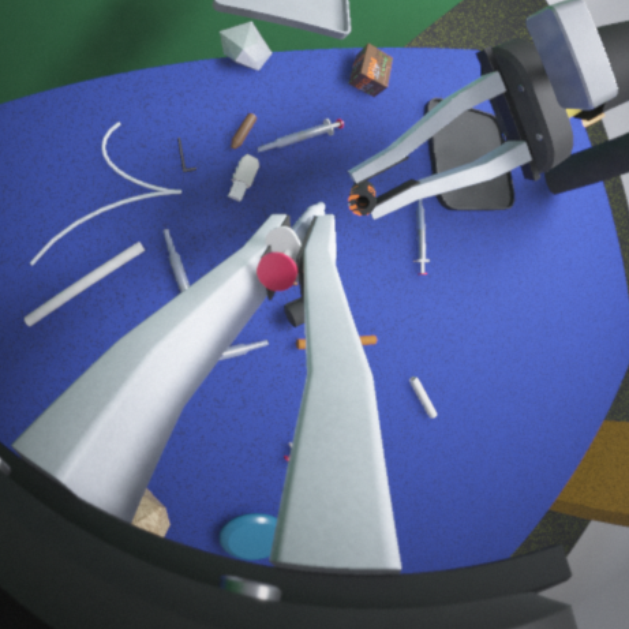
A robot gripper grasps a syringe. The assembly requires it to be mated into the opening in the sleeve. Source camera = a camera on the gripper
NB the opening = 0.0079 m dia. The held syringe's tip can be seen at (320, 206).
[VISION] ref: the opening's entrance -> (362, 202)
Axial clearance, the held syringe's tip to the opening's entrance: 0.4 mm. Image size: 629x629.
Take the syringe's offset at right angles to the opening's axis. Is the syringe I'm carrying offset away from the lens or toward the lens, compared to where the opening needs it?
It's offset away from the lens.
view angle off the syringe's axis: 13°
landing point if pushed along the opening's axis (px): (320, 206)
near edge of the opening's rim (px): (364, 195)

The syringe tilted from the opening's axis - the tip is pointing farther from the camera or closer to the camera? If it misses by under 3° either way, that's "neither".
farther
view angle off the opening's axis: 16°
